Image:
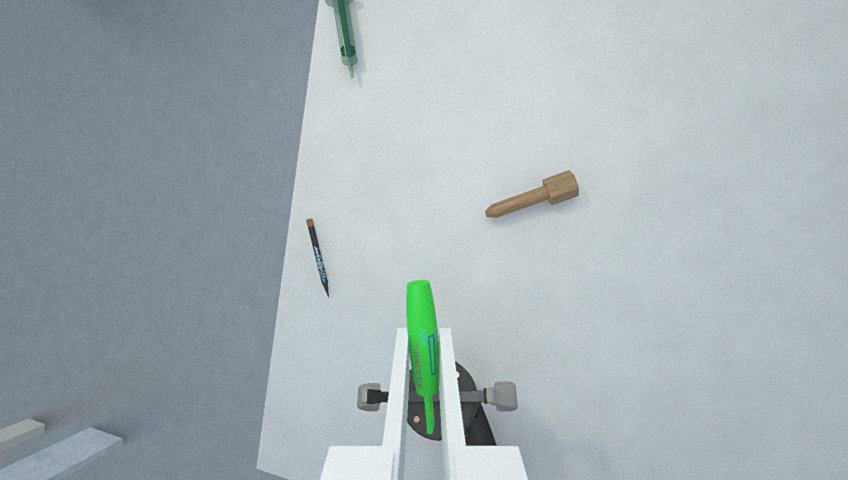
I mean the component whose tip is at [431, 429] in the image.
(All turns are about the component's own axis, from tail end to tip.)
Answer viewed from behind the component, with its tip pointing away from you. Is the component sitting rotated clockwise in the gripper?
Yes
